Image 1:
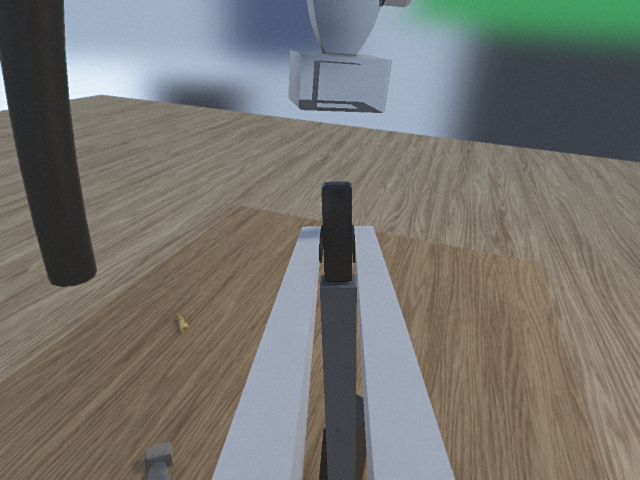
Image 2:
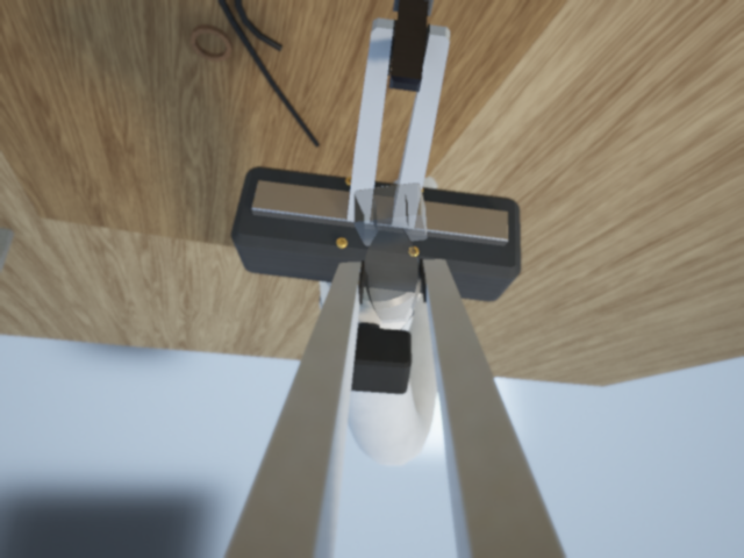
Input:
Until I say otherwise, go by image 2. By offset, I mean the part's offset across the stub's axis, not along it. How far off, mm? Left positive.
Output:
0.7 mm

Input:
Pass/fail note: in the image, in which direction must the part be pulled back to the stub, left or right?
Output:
Right

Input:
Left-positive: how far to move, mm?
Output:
-0.7 mm

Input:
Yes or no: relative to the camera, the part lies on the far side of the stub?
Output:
Yes

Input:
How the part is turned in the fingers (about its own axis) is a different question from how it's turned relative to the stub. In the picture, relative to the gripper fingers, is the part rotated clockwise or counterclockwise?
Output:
It's rotated counterclockwise.

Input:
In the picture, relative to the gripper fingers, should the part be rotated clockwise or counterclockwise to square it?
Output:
It should be rotated clockwise.

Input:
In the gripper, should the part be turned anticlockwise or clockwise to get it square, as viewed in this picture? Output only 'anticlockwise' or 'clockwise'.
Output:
clockwise

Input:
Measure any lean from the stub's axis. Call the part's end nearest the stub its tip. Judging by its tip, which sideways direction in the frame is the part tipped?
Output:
Left

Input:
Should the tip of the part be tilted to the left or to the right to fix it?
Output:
The tip should be tilted to the right.

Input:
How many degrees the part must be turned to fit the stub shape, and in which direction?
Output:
16° clockwise

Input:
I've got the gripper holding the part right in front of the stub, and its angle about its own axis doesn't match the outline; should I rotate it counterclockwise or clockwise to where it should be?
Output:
Rotate it 16° clockwise.

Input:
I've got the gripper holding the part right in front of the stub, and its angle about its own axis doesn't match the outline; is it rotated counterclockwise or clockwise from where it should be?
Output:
It's rotated 16° counterclockwise from where it should be.
